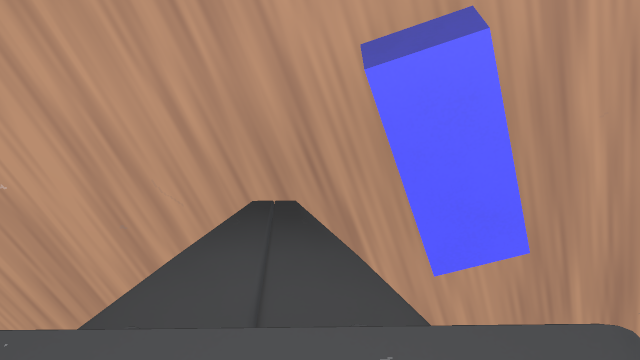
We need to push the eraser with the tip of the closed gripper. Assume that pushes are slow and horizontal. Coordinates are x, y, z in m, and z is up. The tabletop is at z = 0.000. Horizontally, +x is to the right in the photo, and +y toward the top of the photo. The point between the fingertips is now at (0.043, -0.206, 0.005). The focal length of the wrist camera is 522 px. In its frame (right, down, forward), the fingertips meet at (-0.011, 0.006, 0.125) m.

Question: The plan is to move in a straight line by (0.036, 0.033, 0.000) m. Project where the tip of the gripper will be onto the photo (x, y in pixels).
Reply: (443, 80)

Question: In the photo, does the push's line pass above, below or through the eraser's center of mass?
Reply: Above it

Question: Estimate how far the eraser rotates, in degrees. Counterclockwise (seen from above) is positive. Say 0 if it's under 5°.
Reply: -38
